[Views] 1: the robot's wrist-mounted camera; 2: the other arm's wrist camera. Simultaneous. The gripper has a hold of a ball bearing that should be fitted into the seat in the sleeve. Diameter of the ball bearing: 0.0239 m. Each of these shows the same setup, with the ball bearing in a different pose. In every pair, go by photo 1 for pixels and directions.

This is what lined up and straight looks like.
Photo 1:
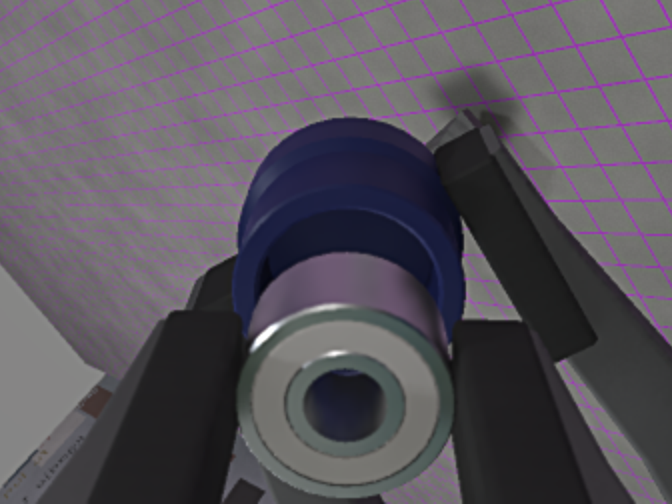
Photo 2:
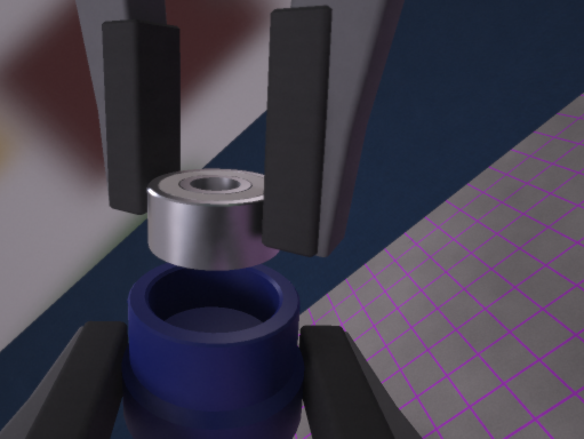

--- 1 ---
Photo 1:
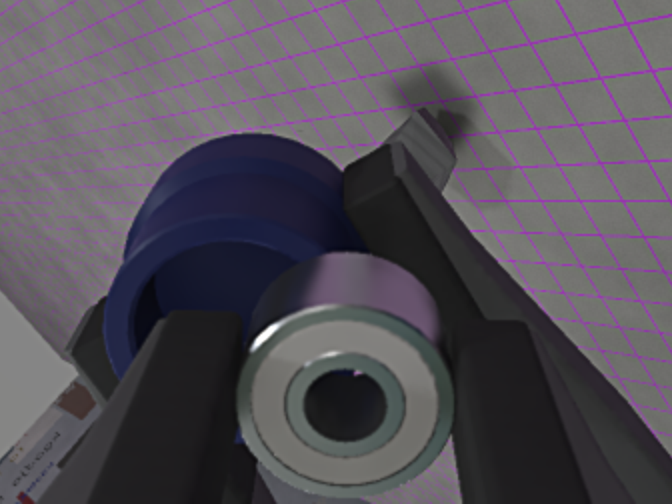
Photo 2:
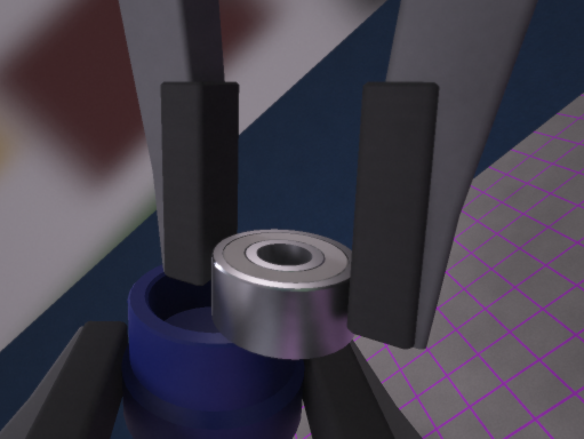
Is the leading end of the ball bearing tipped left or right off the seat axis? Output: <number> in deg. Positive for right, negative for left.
1
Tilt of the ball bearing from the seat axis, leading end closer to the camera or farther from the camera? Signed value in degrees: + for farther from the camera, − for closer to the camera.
1
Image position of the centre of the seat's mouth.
[232, 334]
